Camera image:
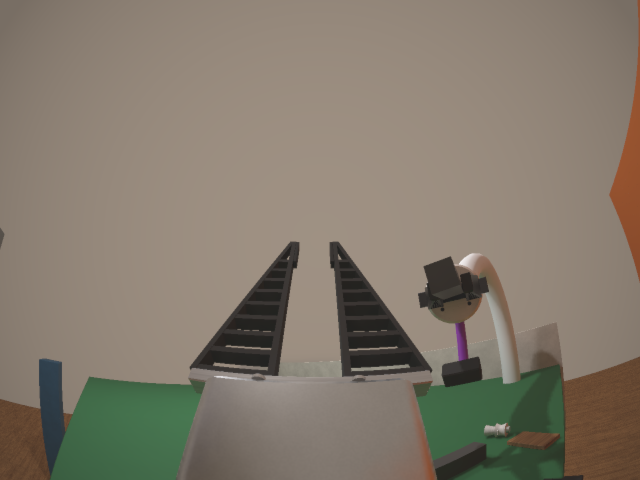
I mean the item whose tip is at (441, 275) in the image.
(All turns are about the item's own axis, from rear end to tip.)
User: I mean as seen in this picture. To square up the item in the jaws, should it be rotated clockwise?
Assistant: yes
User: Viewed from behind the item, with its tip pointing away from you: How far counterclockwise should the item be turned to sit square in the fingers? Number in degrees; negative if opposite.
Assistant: 5.6
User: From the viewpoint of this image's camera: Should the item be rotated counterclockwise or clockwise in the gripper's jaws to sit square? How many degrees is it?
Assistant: clockwise, 5.6°
